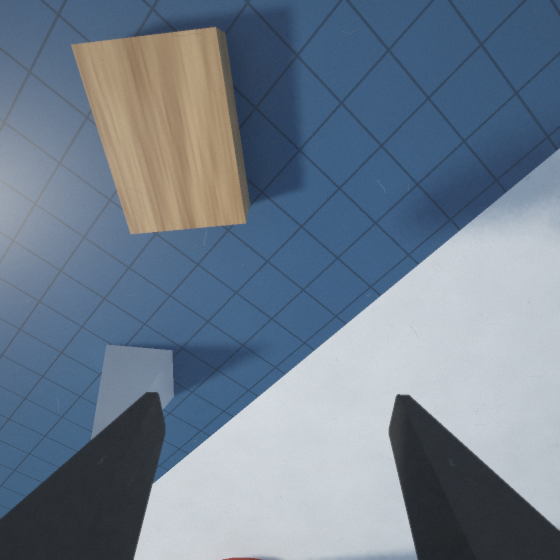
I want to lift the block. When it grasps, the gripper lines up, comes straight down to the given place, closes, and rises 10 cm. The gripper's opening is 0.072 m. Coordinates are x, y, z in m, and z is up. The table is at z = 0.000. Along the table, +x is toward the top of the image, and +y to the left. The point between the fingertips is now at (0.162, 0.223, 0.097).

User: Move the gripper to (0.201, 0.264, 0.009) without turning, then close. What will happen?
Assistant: It's held firmly, and lifts cleanly.

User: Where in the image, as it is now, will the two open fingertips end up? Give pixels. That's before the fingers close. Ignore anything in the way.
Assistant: (113, 201) and (268, 203)

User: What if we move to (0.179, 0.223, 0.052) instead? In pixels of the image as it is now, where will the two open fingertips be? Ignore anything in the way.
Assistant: (187, 291) and (368, 292)

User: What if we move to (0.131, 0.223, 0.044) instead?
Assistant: (202, 369) and (354, 371)

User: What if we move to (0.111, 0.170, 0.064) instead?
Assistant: (316, 432) and (474, 433)
